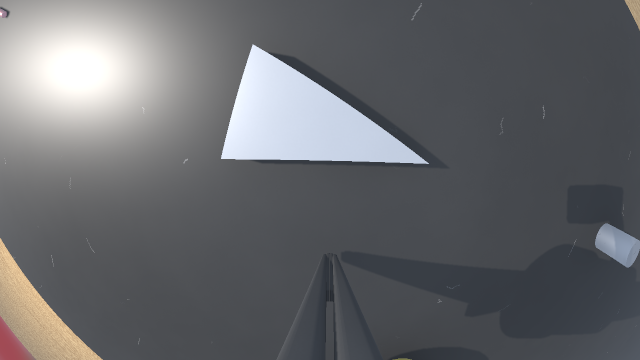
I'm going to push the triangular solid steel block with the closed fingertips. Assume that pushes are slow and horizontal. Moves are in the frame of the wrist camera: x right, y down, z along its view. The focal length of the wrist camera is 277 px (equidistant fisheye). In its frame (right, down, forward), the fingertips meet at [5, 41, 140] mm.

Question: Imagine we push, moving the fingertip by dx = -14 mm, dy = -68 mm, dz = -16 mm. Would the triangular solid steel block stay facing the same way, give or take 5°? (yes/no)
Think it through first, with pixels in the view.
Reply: The push goes from [329, 258] to [300, 121].
In the view, it goes mostly up.
The center of mass is at [301, 120].
The push's line passes through the center of mass.
Pushing up, through the center of mass, slides it with almost no turn.
Answer: yes
